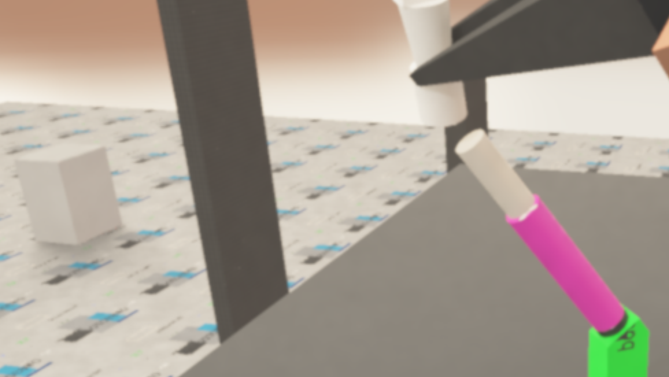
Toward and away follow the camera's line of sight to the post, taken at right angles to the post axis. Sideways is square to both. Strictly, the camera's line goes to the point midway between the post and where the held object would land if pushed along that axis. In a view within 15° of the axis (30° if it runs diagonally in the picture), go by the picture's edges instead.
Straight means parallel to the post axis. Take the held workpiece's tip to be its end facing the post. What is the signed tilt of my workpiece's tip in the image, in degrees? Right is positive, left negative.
-27°

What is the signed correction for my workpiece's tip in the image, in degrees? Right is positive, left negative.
27°

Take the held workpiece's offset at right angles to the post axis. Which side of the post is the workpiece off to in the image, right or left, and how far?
Left, 1.7 mm

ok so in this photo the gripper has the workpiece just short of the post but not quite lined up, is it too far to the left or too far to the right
too far to the left

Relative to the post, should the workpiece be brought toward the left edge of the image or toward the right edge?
It should be brought toward the right edge.

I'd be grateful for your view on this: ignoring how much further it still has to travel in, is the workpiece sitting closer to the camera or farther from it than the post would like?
farther

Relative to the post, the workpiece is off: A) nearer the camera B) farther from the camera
B

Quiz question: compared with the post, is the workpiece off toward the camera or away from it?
Away from it
